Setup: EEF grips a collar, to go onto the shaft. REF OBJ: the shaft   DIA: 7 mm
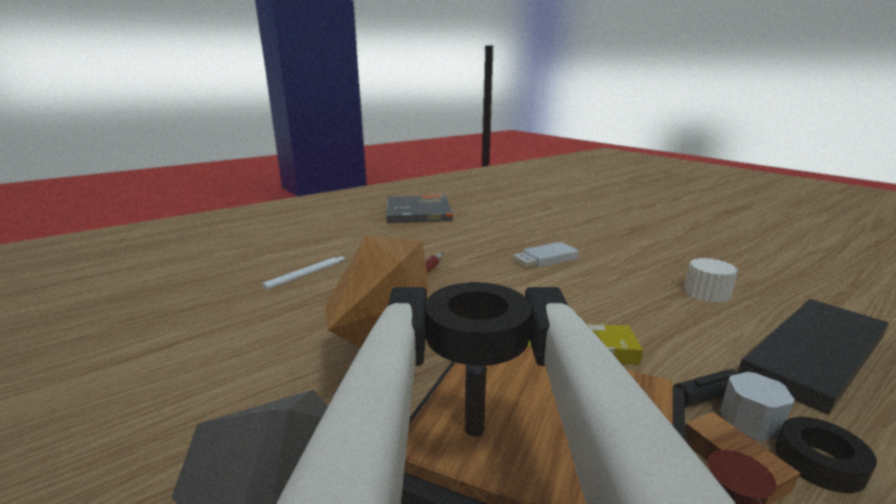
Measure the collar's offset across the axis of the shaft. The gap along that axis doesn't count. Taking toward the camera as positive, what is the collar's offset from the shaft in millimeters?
10 mm
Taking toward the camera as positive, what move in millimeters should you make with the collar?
-10 mm
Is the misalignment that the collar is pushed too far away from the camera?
No
